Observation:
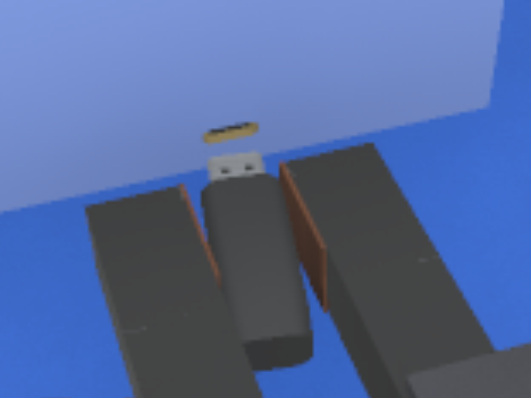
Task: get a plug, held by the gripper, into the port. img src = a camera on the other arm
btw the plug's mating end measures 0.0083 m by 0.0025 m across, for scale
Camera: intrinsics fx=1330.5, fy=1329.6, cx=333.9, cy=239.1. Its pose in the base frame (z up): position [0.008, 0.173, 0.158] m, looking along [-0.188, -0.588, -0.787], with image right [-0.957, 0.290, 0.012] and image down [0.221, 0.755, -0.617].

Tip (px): (234, 158)
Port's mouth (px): (230, 132)
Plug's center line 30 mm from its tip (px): (266, 319)
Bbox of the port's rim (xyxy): [202, 121, 258, 143]
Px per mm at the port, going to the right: 6.5
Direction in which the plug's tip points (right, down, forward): [-0.19, -0.77, 0.60]
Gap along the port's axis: 5.8 mm
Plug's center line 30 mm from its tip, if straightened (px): (287, 315)
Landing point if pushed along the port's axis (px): (225, 131)
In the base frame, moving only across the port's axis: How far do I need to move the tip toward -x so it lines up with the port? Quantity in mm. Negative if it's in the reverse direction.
+0.9
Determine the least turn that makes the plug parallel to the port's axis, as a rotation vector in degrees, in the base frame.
[0, 0, 6]
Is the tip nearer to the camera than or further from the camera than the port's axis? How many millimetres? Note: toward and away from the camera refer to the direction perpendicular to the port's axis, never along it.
Nearer, 0.7 mm
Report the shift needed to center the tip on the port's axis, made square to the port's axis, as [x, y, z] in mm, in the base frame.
[-0.9, 0.0, -0.6]
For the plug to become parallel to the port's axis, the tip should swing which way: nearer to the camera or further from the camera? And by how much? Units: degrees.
Nearer, 1°
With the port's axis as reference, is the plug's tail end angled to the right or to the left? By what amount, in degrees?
Left, 6°
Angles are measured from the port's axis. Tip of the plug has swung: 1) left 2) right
2
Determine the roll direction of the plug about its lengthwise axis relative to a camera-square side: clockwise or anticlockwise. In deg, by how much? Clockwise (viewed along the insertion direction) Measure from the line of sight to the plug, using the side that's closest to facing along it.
Clockwise, 6°
